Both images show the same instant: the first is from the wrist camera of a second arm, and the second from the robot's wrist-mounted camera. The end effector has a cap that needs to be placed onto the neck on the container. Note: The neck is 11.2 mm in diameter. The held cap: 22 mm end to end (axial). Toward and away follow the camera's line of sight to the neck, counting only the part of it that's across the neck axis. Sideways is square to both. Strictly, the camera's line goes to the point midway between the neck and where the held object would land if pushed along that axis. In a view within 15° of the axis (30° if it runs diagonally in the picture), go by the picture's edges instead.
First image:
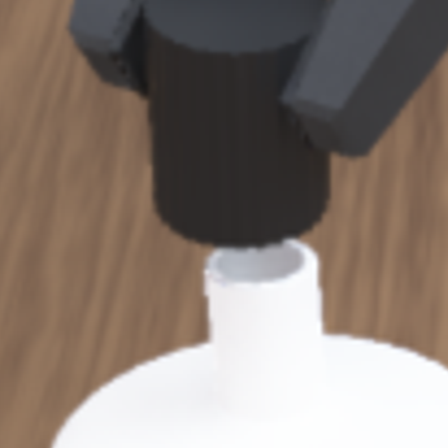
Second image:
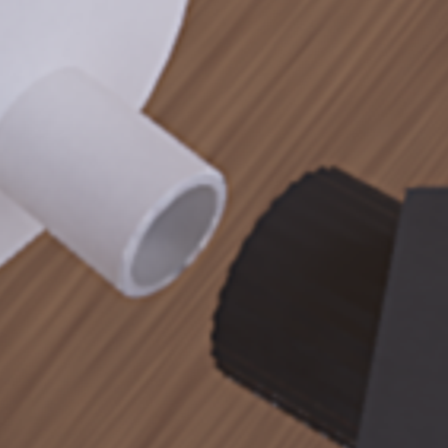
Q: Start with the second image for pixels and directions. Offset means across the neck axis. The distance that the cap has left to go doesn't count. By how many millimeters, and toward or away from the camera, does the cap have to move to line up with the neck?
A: 1 mm toward the camera.
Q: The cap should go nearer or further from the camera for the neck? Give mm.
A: Nearer, 1 mm.
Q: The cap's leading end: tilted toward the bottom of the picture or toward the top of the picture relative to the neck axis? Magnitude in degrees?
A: Down, 7°
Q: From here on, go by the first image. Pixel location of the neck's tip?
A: [260, 262]
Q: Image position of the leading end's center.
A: [241, 199]
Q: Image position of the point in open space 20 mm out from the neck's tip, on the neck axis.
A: [246, 79]
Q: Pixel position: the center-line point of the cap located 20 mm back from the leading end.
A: [236, 22]
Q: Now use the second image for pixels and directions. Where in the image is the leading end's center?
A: [284, 271]
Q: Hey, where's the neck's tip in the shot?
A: [175, 235]
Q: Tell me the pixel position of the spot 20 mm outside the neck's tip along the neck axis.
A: [371, 391]
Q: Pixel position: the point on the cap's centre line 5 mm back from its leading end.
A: [337, 301]
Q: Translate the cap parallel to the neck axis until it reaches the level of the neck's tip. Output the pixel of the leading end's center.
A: [204, 209]
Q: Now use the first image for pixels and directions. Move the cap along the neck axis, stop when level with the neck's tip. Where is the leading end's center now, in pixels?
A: [247, 276]
